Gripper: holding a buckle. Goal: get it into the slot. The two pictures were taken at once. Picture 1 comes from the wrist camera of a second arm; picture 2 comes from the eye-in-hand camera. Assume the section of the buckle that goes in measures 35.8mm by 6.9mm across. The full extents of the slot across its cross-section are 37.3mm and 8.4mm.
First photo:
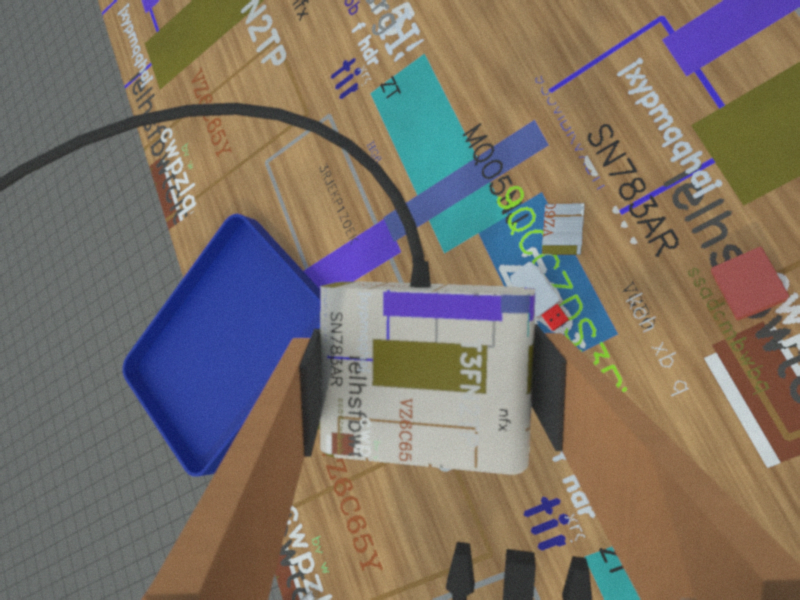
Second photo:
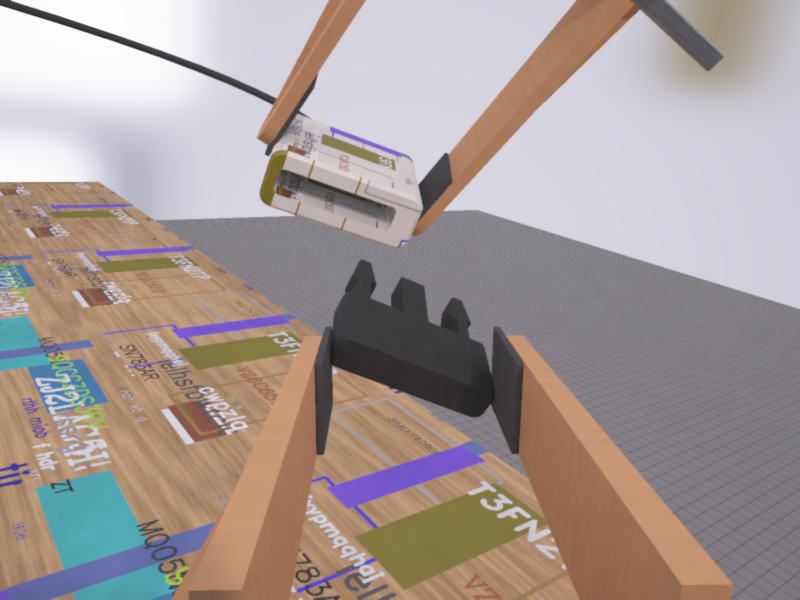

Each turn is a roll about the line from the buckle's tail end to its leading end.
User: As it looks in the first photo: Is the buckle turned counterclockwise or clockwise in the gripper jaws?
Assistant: counterclockwise

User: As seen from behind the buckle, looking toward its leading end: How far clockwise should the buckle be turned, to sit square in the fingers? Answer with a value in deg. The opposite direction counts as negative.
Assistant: -25

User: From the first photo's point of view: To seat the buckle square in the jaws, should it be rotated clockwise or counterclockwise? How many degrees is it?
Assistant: clockwise, 25 deg

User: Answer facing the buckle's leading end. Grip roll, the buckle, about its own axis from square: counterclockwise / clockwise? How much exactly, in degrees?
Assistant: counterclockwise, 25 deg
